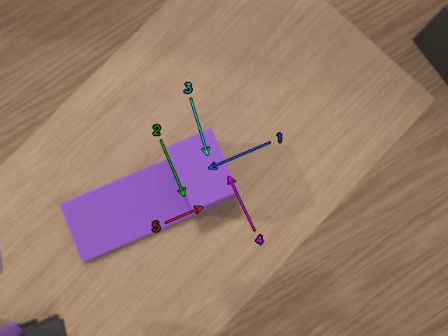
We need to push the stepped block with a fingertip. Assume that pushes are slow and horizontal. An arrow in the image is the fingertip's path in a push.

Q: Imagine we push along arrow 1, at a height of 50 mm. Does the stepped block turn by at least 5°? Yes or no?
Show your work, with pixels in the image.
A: The push goes from [269, 142] to [209, 168].
In the image, it goes mostly left.
The center of mass is at [179, 185]. Projected to the push's height, it's at [176, 182].
The push's line passes through the center of mass.
Pushing left, through the center of mass, slides it with almost no turn.
Answer: No
